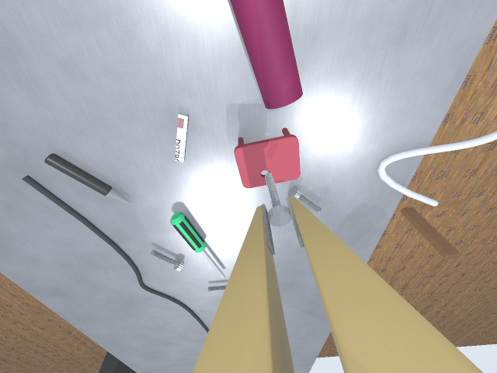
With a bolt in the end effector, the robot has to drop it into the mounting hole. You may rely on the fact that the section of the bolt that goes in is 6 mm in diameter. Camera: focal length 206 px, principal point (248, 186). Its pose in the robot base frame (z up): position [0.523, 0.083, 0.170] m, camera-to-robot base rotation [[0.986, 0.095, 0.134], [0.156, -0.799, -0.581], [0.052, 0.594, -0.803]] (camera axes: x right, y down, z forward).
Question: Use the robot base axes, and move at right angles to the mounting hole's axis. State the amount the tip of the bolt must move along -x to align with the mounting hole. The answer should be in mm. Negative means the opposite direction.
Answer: +0.3
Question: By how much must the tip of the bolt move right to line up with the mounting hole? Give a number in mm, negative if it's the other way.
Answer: -2.5
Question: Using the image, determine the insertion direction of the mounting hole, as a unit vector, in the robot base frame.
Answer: [0.00, 0.00, -1.00]
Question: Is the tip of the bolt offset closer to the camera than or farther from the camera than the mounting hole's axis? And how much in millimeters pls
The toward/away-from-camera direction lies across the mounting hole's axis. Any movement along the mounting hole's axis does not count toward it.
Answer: 5.4 mm closer
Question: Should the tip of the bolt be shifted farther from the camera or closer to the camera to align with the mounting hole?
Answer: farther
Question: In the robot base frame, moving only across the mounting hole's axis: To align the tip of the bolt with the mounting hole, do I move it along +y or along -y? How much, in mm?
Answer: 6.0 mm -y
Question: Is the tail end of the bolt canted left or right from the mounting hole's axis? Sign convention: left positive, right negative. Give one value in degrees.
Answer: -1
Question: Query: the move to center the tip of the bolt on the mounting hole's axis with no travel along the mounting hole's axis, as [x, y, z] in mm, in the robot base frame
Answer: [-0.3, -6.0, 0.0]
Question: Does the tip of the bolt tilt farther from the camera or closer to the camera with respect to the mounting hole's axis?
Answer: closer
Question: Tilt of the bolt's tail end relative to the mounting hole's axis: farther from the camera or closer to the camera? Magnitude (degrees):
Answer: 6 degrees farther
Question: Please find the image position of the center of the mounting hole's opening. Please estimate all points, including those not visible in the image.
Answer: (264, 174)
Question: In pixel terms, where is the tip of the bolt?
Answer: (268, 175)
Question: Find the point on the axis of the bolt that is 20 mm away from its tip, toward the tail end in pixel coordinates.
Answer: (273, 193)
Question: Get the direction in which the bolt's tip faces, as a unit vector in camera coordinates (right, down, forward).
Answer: [-0.10, -0.66, 0.74]
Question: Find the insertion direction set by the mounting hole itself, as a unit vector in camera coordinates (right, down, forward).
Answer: [-0.05, -0.59, 0.80]
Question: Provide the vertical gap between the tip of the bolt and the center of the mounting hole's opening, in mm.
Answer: 11.0
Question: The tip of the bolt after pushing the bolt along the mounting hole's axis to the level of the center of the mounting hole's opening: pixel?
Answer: (266, 168)
